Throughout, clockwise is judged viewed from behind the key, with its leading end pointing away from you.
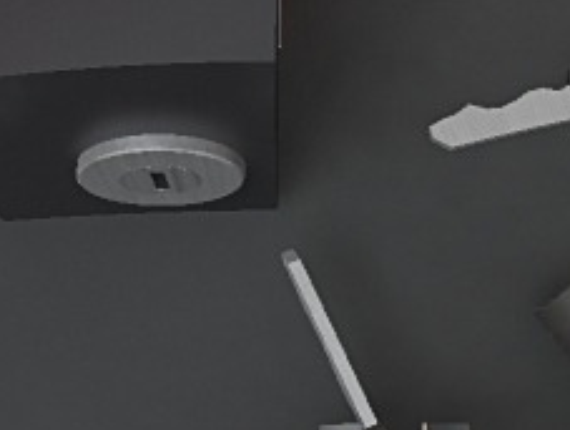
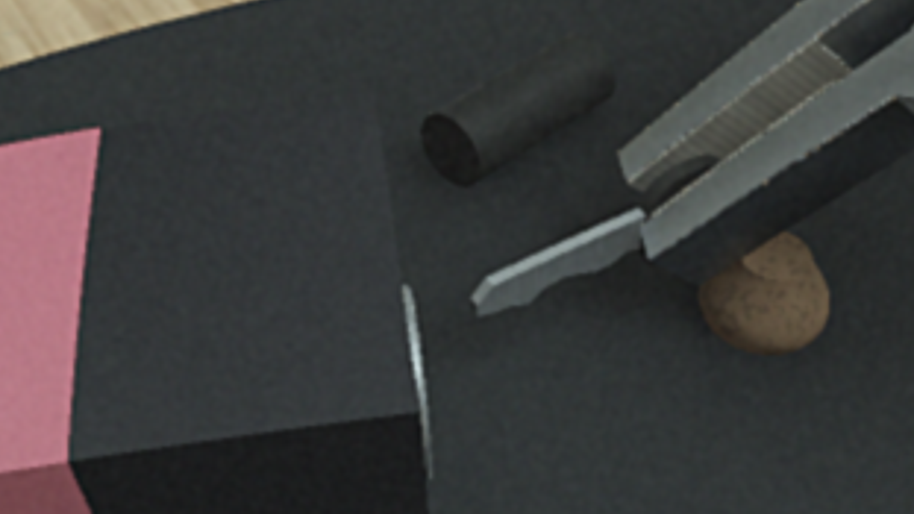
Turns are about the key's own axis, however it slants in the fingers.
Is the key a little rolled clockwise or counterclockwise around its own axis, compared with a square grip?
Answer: Clockwise
